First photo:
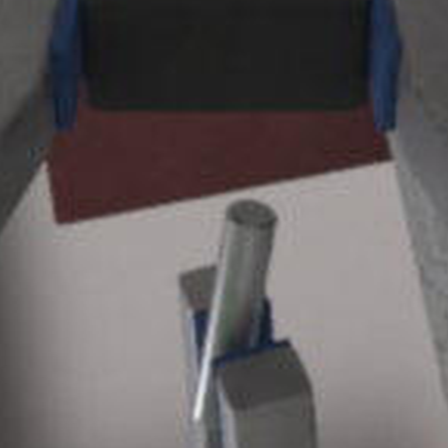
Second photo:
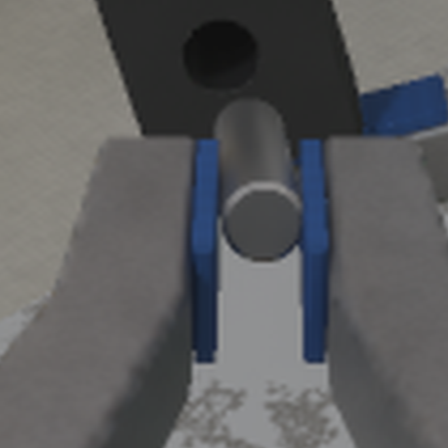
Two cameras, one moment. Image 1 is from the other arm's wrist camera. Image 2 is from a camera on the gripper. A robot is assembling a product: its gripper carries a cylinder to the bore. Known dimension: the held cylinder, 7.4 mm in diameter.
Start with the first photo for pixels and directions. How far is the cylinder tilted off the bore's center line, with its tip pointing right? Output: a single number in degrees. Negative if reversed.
8
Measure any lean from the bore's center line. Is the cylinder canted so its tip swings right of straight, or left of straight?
Right
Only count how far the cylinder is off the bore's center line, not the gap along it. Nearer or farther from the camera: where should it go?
farther
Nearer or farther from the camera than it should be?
nearer
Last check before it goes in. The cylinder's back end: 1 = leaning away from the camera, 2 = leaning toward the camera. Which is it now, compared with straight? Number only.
2
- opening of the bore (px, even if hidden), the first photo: [245, 63]
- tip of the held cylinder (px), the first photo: [252, 211]
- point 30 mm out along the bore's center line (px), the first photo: [244, 244]
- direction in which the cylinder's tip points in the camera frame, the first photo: [0.15, -0.95, -0.29]
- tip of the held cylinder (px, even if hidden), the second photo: [248, 131]
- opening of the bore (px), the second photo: [221, 57]
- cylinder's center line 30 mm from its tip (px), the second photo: [261, 208]
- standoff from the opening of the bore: 22.2 mm
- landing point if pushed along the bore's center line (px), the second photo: [247, 58]
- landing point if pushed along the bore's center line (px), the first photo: [253, 74]
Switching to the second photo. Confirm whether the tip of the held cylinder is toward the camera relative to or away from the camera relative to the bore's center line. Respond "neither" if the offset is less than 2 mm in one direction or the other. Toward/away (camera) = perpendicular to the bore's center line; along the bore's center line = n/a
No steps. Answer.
neither
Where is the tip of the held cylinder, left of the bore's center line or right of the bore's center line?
right
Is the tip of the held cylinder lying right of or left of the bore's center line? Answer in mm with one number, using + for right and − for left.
3.0
